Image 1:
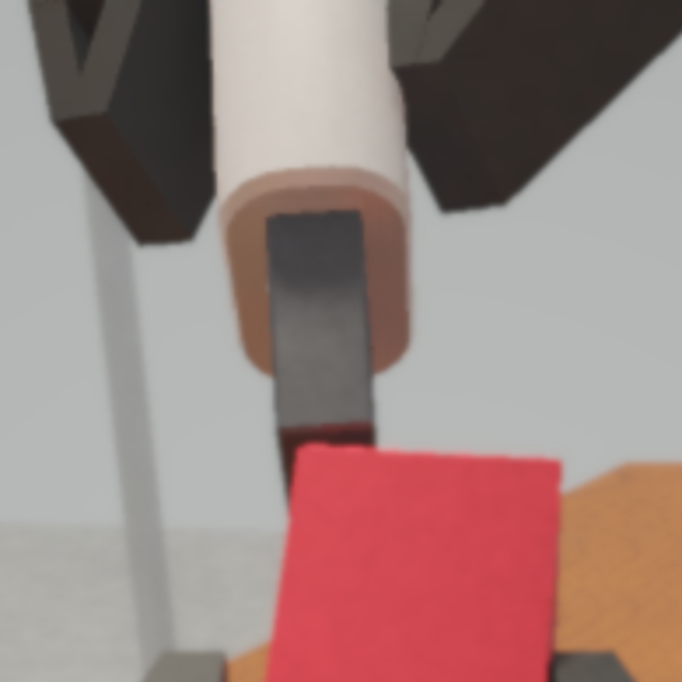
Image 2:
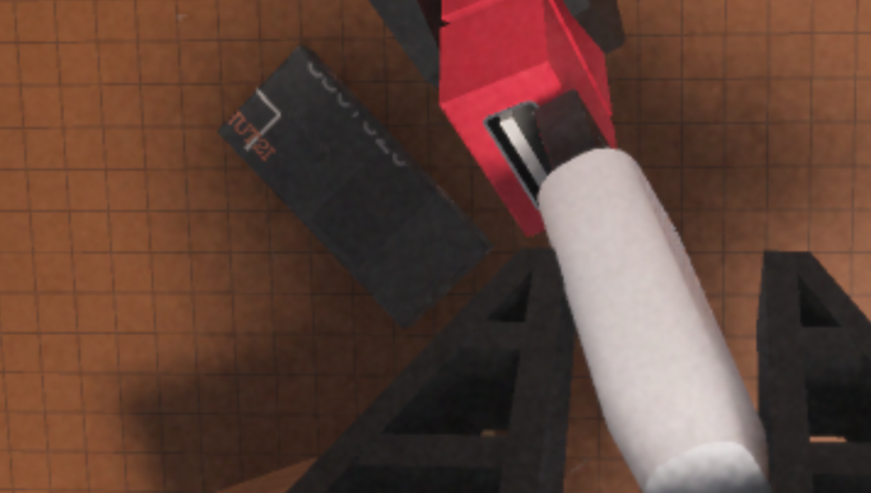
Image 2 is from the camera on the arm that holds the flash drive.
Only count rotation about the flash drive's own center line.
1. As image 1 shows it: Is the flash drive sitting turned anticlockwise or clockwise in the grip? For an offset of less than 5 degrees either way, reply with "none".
Clockwise

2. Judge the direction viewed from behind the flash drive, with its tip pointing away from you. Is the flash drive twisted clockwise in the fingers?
No

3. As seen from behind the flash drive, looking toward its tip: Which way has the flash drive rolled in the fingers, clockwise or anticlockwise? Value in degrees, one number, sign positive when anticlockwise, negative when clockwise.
24

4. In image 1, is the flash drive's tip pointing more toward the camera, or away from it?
Toward

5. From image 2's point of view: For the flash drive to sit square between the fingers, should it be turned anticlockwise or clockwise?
Clockwise
